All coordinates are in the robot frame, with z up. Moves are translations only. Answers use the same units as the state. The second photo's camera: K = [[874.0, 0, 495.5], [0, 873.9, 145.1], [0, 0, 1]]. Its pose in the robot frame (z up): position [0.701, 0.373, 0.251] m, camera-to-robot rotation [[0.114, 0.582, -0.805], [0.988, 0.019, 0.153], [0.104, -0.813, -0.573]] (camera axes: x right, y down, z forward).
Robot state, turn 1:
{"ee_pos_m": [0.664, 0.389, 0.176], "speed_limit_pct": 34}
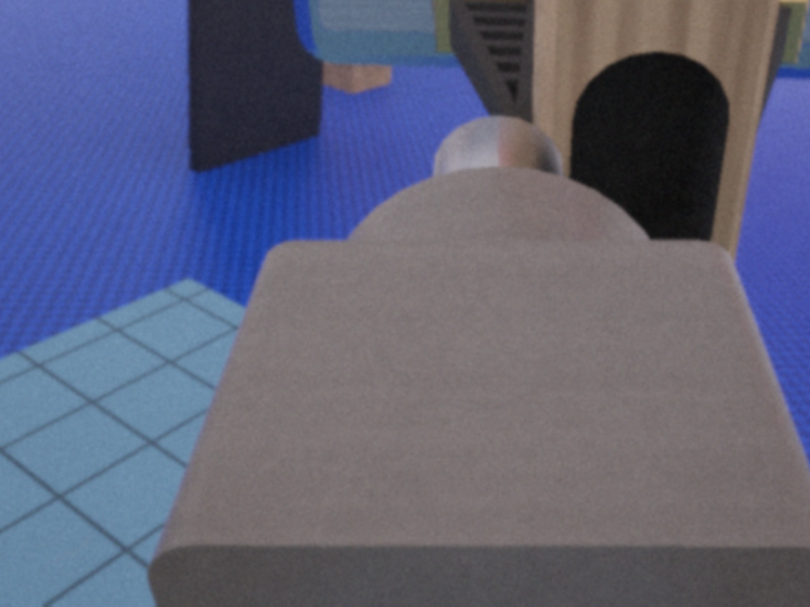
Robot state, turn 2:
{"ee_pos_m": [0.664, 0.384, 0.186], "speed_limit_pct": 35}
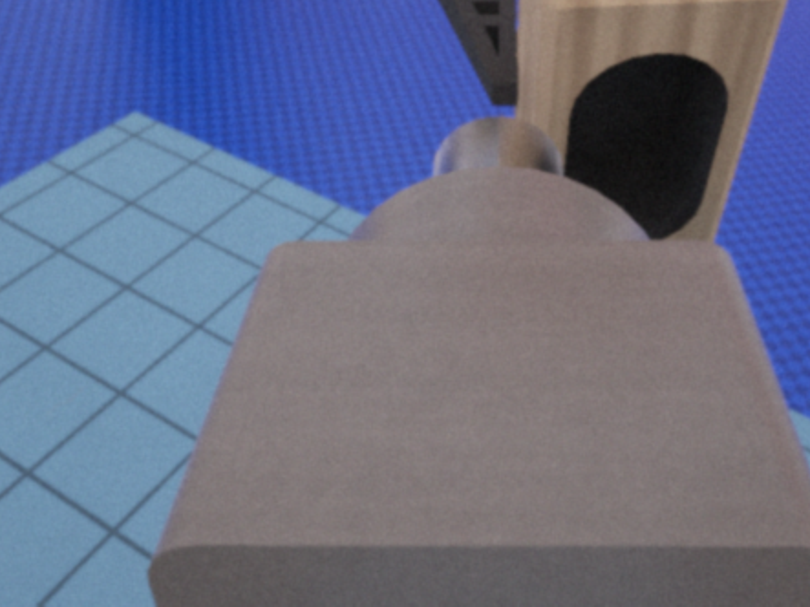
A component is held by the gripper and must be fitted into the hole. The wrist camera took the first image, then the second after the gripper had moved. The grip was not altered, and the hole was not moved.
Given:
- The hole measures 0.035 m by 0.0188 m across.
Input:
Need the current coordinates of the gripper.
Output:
[0.664, 0.384, 0.186]
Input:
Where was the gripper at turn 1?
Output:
[0.664, 0.389, 0.176]
